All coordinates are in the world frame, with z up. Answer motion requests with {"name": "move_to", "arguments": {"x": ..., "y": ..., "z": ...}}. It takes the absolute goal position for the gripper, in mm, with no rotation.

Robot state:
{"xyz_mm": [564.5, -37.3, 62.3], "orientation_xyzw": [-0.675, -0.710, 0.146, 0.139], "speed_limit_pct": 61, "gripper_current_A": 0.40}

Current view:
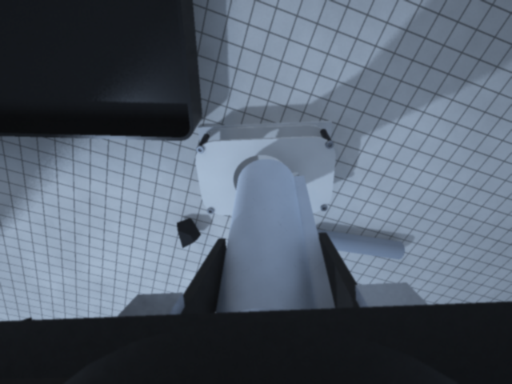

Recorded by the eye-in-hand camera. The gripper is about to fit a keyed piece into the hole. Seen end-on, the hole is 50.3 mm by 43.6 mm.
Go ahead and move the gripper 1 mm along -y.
{"name": "move_to", "arguments": {"x": 564.5, "y": -38.3, "z": 62.3}}

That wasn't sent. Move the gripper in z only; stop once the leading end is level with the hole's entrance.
{"name": "move_to", "arguments": {"x": 564.5, "y": -37.3, "z": 51.5}}

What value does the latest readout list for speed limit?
61%
